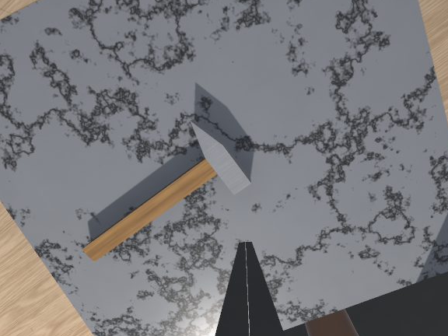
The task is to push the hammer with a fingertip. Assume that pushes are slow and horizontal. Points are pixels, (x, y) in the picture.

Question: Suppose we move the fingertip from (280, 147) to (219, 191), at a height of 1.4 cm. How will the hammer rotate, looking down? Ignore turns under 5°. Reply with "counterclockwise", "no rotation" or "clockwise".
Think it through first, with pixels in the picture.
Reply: In the picture, it goes mostly left.
The center of mass is at (214, 166).
The push's line passes below the center of mass.
Pushing left, below the center of mass, turns it clockwise.
Answer: clockwise
